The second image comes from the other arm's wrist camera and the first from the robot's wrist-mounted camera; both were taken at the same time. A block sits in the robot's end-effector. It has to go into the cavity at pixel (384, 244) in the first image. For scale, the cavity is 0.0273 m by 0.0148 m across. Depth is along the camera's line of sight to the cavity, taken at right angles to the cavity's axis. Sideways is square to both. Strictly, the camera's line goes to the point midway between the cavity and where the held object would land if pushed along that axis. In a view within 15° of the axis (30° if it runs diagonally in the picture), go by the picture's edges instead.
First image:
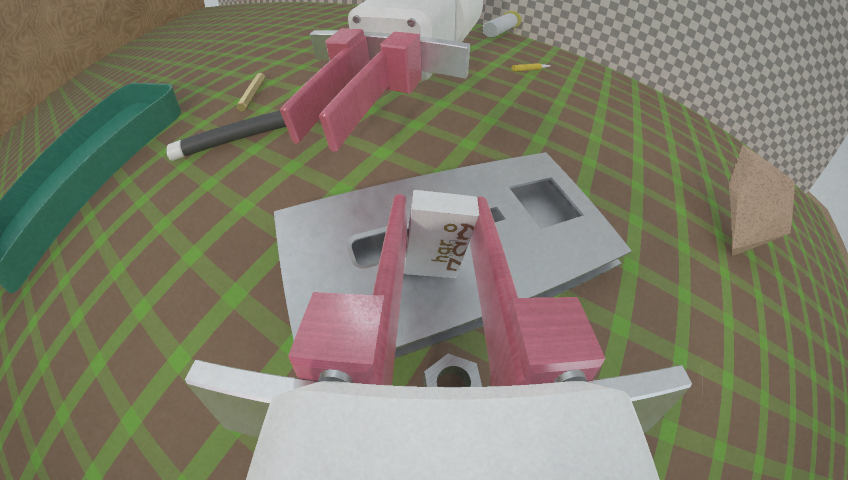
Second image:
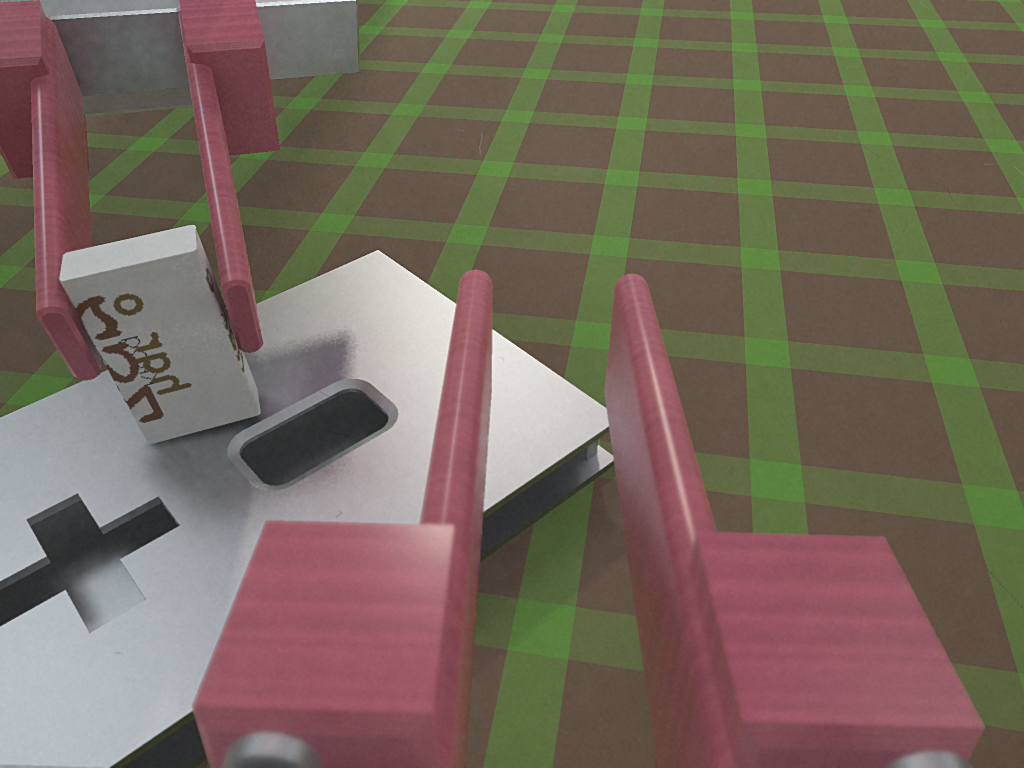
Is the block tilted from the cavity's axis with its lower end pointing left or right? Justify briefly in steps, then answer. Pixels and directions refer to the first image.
Lower end at [430, 266]
30 mm back along its center line: [442, 218]
If it were straight, that would be at [437, 217]
The difference has a component of 5.1 px right
At about 2.96 px/mm, that's 5.1 / 2.96 = 1.7 mm
Its tail end leans asin(1.7 / 30) = 3° that way, so its lower end points left
Answer: left
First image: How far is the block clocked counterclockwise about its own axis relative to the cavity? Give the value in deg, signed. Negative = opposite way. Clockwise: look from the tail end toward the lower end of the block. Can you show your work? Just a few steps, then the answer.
Across its lower end, its midline runs from [404, 264] to [456, 269]
Matched to the cavity, that would run from [405, 273] to [453, 260]
So it's rolled about 23° clockwise
Answer: -23
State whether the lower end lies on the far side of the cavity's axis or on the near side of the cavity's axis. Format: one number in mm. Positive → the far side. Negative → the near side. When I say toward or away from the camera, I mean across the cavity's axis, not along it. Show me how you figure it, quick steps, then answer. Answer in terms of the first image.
The first image: lower end at [430, 266], cavity at [384, 244]
The second image: lower end at [203, 414], cavity at [314, 430]
Let g be the gap along the axis, d the offset away from the first image's camera, and s the offset to the right in the first image
s ≈ 19.6 mm
In the first image it looks -10.2 mm out along the axis: 0.61 g + 0.79 d - 0.09 s = -10.2
In the second image it looks 8.2 mm out along the axis: 0.73 g - 0.68 d - 0.01 s = 8.2
Solving: g = 0.9 mm, d = -11.4 mm
Answer: -11.4
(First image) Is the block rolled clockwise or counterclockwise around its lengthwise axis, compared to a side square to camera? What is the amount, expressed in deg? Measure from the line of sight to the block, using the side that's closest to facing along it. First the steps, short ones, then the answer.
Across its lower end, its midline runs from [404, 264] to [456, 269]
Square to the camera, that would run from [404, 260] to [455, 273]
So it's rolled about 11° counterclockwise
Answer: counterclockwise, 11 deg
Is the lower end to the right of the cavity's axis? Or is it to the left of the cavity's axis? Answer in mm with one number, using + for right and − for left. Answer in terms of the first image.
19.6
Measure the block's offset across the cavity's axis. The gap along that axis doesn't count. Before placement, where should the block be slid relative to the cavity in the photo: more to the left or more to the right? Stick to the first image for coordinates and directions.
It should be slid more to the left.
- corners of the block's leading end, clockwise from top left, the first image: [404, 255], [455, 260], [456, 278], [403, 273]
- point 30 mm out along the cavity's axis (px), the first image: [381, 193]
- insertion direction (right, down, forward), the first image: [-0.06, 0.62, 0.78]
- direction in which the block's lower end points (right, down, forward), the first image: [-0.12, 0.61, 0.78]
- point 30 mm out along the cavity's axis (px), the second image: [283, 303]
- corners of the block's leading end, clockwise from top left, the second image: [147, 414], [256, 385], [261, 414], [147, 445]
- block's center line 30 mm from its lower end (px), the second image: [146, 288]
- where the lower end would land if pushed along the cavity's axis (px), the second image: [204, 417]
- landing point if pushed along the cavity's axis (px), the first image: [430, 268]
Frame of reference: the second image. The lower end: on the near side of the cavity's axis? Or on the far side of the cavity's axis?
far side
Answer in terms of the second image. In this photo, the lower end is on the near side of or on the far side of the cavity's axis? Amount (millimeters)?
far side, 12.8 mm
